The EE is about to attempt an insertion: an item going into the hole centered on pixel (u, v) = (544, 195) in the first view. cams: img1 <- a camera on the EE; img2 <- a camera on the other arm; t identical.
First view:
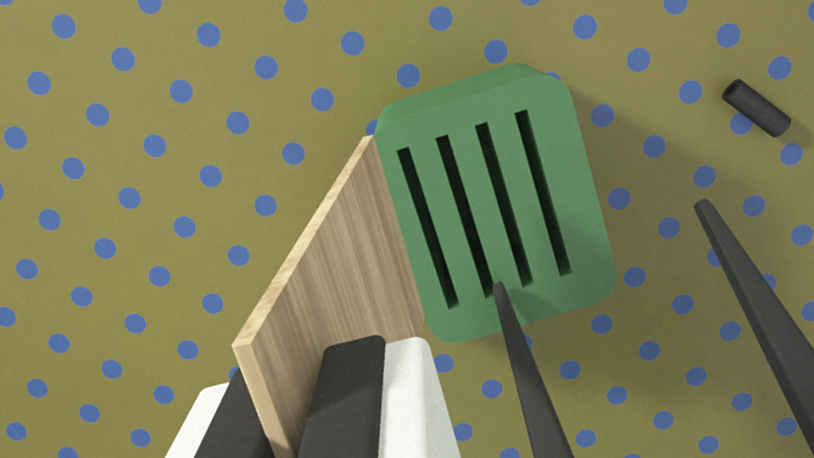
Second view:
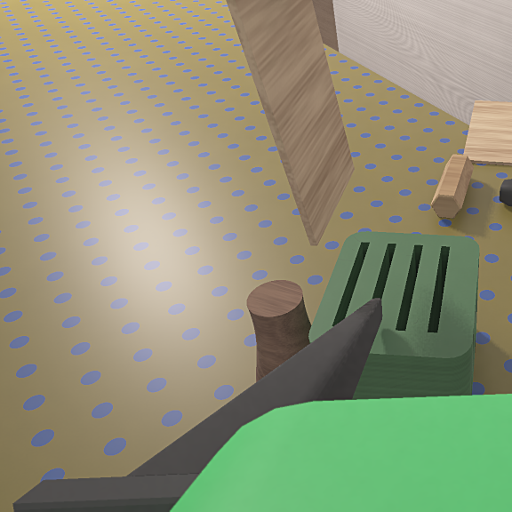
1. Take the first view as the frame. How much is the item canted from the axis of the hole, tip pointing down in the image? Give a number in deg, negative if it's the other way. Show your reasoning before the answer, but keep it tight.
Tip at x=395, y=229
50 mm back along its center line: x=365, y=326
If it were straight, that would be at x=391, y=309
The difference has a component of 17.9 px down in the image
At about 5.31 px/mm, that's 17.9 / 5.31 = 3.4 mm
Its back end leans asin(3.4 / 50) = 4° that way, so its tip points up in the image
Final answer: -4

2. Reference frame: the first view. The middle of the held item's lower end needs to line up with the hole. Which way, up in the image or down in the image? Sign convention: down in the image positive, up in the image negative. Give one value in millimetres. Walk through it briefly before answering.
Tip at x=395, y=229, hole at x=544, y=195
Gap along the axis ≈ 26.5 mm
Pushed straight in, it lands at x=397, y=202
Its miss has a component of 6.8 px down in the image
Scale that way ≈ 3.59 px/mm
Offset = 6.8 / 3.59 = 1.9 mm
Final answer: -1.9

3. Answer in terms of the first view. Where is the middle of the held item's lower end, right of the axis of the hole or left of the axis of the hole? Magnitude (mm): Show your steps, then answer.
Tip at x=395, y=229, hole at x=544, y=195
Gap along the axis ≈ 26.5 mm
Pushed straight in, it lands at x=397, y=202
Its miss has a component of 146.9 px left
Scale that way ≈ 3.7 px/mm
Offset = 146.9 / 3.7 = 39.7 mm
Final answer: left, 39.7 mm

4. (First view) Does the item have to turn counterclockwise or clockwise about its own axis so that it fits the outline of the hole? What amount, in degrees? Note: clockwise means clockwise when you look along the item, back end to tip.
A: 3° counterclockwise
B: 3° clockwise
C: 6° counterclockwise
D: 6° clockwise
A

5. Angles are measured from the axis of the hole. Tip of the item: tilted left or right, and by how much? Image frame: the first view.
Right by 5°

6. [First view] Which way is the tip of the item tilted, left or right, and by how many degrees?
Right, 5 degrees
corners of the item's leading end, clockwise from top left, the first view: x=363, y=136, x=373, y=134, x=425, y=314, x=415, y=316
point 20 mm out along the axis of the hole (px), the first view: x=558, y=214
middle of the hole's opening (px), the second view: x=439, y=285
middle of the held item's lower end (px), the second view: x=334, y=204
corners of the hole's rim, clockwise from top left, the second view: x=441, y=246, x=450, y=246, x=437, y=332, x=427, y=332
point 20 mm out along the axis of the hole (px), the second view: x=438, y=242
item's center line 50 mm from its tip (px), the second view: x=294, y=68
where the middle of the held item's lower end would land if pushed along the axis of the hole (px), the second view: x=343, y=262

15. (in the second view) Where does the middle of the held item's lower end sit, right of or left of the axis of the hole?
left
